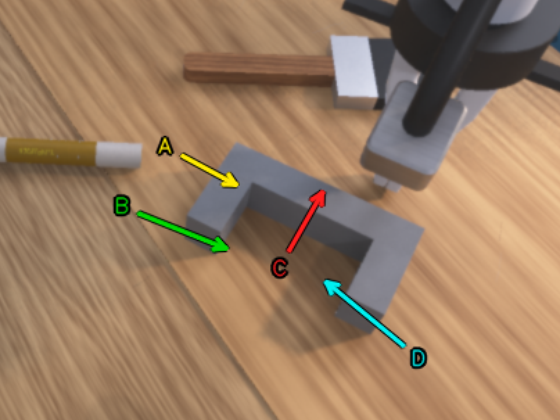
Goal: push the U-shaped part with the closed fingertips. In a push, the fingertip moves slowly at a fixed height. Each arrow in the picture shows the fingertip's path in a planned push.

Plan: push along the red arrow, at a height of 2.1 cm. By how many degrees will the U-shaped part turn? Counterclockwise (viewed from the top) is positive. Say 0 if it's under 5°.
0
